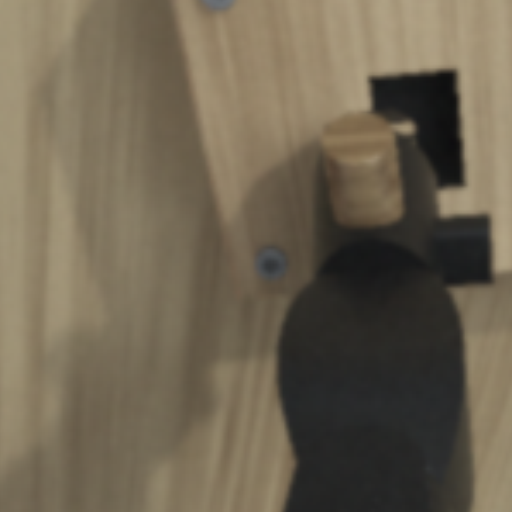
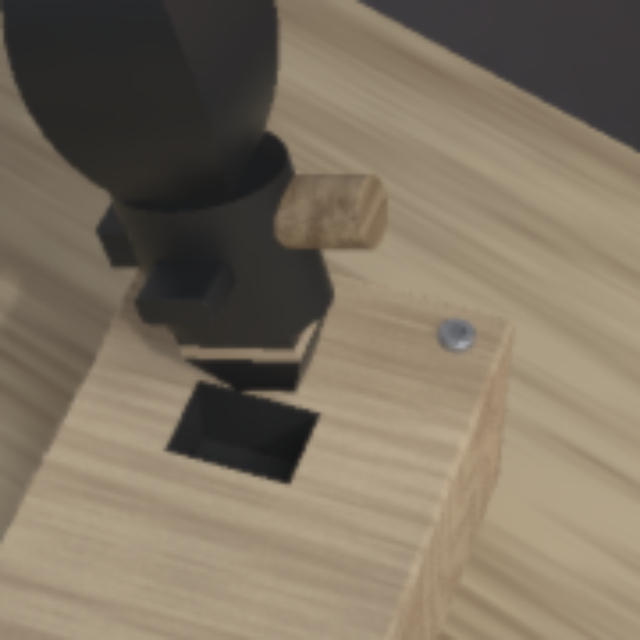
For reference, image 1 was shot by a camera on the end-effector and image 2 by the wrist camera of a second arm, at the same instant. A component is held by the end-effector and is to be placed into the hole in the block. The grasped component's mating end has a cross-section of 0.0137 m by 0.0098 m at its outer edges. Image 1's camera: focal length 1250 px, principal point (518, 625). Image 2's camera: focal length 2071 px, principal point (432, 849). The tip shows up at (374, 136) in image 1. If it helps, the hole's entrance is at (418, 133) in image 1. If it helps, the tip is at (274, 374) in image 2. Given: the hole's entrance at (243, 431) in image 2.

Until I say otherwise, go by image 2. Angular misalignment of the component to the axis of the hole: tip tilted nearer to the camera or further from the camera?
nearer
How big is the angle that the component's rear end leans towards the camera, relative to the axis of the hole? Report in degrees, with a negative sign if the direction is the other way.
-10
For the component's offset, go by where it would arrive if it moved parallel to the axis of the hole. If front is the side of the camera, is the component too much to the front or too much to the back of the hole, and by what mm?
Too much to the back, 4 mm.
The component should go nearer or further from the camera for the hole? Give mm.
Nearer, 4 mm.
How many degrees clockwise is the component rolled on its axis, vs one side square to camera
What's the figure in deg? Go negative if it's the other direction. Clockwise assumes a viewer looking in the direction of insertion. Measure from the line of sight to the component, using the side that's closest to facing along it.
34
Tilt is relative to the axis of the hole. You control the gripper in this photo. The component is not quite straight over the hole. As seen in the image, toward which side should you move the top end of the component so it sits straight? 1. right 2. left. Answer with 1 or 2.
1
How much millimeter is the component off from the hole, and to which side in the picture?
4 mm to the right
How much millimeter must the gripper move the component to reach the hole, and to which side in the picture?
4 mm to the left
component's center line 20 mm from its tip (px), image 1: (377, 261)
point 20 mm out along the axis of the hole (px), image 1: (431, 205)
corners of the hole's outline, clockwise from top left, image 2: (198, 379), (321, 413), (289, 485), (164, 450)
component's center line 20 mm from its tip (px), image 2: (217, 224)
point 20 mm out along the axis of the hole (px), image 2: (235, 304)
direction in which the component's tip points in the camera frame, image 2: [0.23, 0.59, 0.77]
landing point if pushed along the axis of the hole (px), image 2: (275, 400)
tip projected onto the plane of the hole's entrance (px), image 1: (373, 123)
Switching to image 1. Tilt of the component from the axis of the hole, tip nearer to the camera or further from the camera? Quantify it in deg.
18 degrees nearer
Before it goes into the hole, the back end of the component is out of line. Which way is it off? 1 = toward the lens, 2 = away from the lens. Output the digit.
2
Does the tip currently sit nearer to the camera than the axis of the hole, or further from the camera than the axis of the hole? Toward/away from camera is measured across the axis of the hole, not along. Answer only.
nearer
